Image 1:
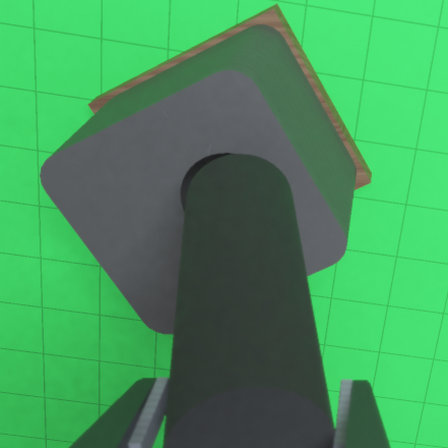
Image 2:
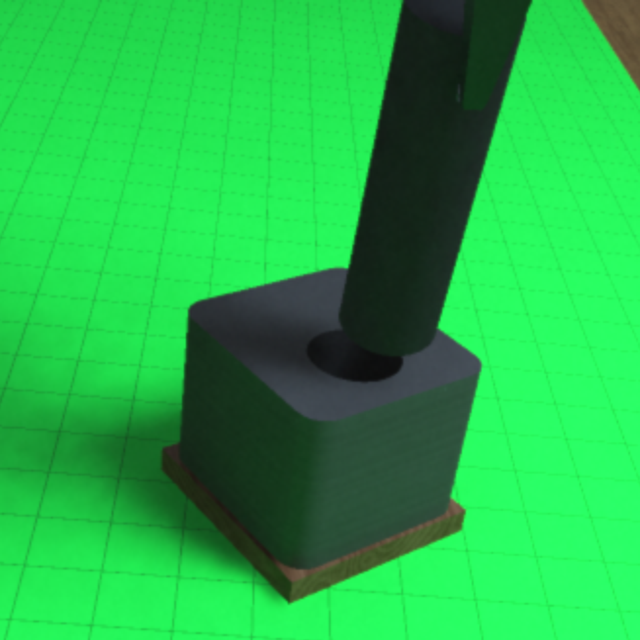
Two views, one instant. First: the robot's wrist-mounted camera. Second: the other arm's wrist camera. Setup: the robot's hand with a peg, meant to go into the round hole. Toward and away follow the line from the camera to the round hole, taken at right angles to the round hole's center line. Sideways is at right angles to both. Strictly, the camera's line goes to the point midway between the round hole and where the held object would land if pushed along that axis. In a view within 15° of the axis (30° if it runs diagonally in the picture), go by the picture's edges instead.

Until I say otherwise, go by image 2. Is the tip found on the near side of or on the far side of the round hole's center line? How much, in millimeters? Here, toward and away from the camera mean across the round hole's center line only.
3.7 mm to the near side
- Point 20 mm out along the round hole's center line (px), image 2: (365, 288)
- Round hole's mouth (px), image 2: (354, 355)
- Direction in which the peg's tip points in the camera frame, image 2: [-0.14, 0.65, 0.74]
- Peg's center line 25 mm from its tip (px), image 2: (406, 243)
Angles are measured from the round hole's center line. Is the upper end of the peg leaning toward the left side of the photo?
No
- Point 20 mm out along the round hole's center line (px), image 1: (213, 235)
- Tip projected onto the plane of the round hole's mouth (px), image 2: (379, 366)
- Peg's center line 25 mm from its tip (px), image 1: (242, 253)
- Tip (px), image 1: (240, 202)
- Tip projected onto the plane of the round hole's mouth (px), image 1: (249, 179)
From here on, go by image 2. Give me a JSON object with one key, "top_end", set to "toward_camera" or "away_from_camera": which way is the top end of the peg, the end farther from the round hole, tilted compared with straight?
{"top_end": "toward_camera"}
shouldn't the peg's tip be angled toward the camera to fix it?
yes
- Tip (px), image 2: (387, 321)
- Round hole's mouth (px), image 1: (230, 198)
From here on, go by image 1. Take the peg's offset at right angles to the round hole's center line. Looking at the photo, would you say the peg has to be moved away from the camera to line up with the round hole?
Yes
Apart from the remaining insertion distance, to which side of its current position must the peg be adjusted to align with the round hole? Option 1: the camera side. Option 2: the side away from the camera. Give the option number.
2
